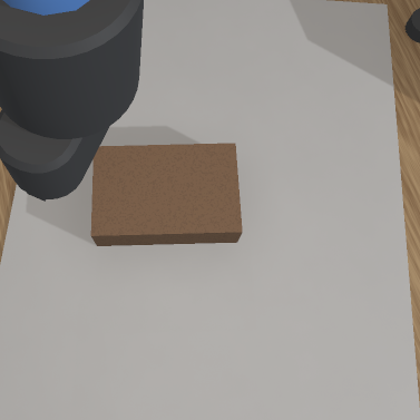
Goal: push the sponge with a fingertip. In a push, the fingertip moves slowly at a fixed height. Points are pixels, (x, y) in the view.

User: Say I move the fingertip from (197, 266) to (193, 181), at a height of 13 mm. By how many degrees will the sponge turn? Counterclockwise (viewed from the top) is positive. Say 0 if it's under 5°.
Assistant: 39
